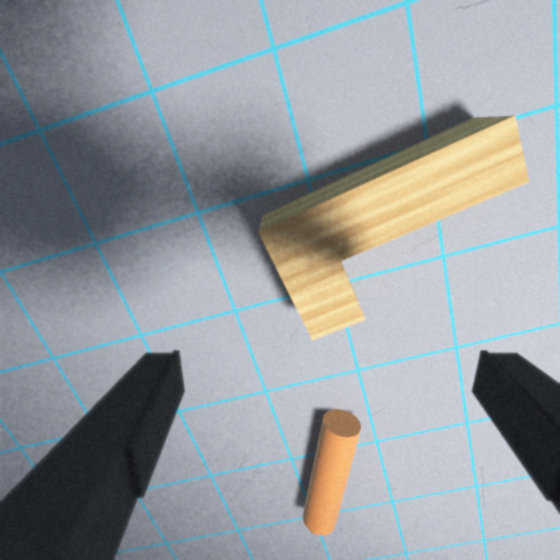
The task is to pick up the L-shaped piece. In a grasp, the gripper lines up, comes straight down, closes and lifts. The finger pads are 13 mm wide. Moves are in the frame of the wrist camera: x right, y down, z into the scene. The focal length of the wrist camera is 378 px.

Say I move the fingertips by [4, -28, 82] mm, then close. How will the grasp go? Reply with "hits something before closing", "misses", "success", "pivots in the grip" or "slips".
success
